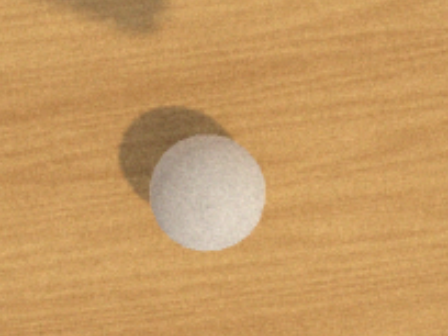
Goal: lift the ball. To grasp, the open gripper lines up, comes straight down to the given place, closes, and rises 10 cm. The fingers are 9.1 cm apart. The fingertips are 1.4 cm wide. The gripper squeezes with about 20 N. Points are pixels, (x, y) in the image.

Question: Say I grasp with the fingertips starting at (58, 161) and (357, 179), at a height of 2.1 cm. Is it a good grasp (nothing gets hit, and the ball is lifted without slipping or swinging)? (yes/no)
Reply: yes
